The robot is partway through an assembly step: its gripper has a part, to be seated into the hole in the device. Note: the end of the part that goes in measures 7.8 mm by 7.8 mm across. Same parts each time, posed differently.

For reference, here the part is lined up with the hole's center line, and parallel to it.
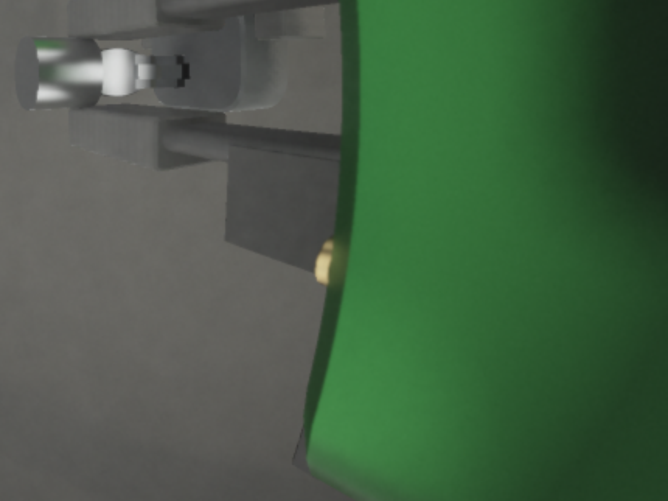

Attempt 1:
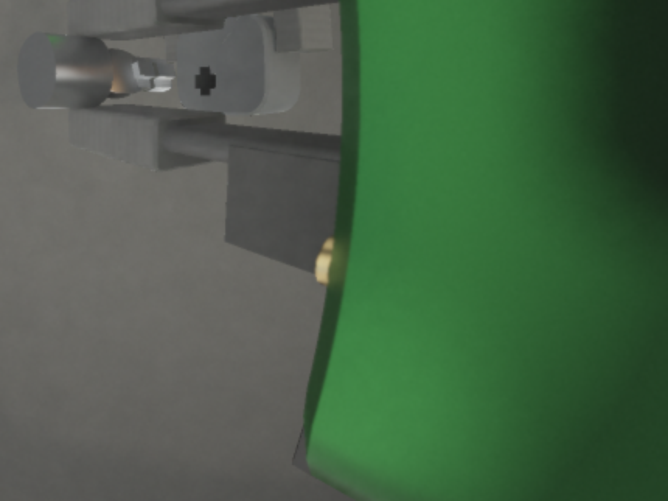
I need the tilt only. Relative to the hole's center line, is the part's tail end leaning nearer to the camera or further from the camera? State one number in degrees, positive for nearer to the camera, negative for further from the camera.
6.6
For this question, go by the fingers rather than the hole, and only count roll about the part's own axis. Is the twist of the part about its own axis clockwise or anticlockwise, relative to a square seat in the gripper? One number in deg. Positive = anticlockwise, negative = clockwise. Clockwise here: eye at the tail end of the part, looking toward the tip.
19.3
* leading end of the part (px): (164, 75)
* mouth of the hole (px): (205, 81)
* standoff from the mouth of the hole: 18 mm

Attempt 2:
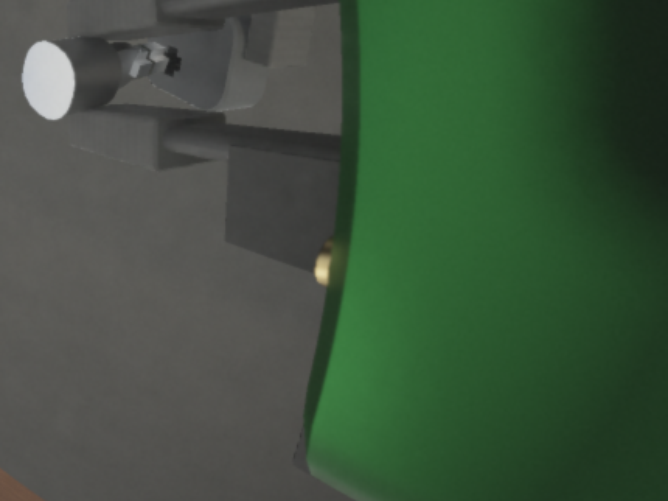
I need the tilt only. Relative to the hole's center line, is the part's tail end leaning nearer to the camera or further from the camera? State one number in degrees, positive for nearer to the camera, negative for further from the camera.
16.3
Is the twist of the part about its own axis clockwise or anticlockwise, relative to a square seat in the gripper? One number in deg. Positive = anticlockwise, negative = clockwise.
-28.9
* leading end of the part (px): (156, 57)
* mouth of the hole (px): (170, 61)
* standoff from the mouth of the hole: 9 mm

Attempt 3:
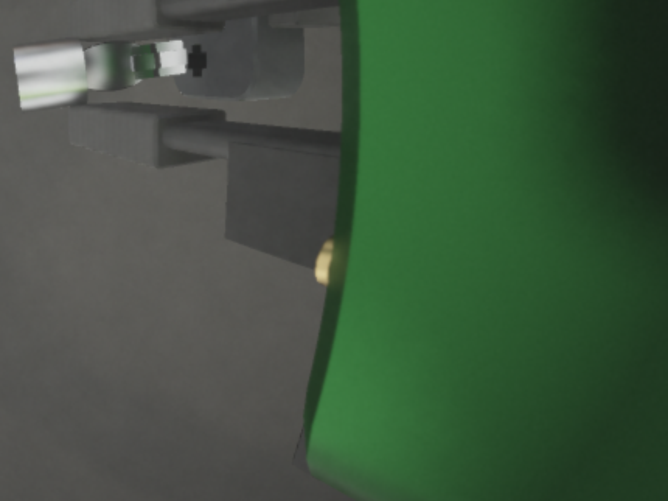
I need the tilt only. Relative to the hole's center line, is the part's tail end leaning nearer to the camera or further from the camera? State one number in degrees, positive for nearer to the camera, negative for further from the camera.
-12.1
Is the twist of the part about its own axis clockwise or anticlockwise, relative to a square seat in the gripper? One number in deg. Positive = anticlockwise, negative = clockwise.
-2.6
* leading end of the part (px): (181, 56)
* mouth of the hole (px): (196, 60)
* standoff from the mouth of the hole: 8 mm

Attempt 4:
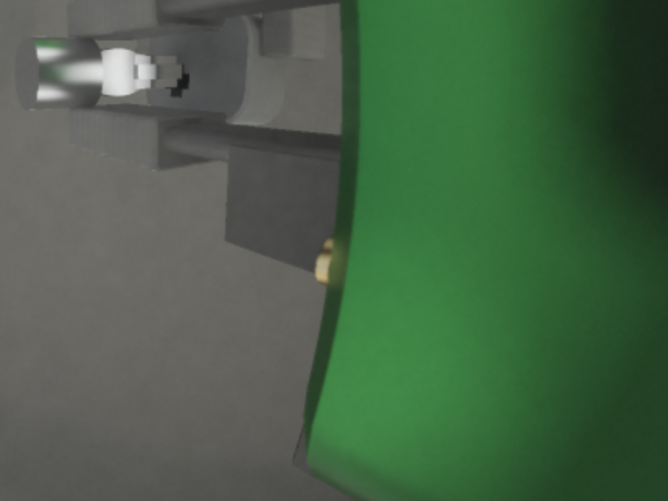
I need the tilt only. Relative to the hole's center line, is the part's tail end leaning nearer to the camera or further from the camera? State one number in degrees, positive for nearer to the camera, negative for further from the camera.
-6.3
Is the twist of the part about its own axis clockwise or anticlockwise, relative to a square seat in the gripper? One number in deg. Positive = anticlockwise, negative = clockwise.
0.0
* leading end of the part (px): (172, 71)
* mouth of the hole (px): (177, 80)
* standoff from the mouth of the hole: 2 mm

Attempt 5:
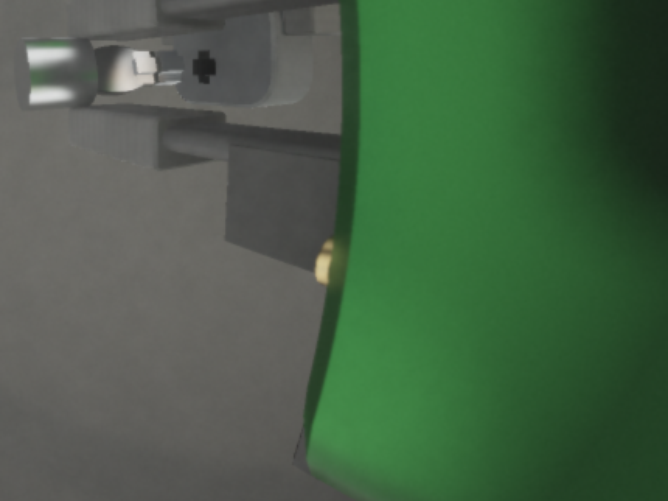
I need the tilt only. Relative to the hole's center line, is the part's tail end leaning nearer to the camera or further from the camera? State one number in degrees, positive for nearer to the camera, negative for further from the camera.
-8.2
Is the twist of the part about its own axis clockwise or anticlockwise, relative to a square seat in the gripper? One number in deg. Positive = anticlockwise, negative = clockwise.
14.4
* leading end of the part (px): (176, 67)
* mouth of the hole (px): (203, 67)
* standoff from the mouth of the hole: 7 mm

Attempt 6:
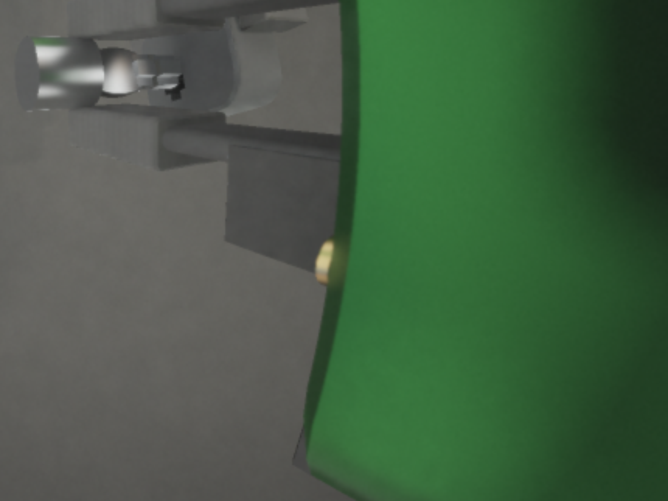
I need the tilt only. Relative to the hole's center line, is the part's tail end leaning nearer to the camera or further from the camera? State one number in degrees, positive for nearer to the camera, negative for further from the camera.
0.0
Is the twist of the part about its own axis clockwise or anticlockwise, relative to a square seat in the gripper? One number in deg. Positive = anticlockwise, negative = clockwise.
17.2
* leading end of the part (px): (172, 71)
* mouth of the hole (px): (173, 84)
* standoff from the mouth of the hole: 2 mm
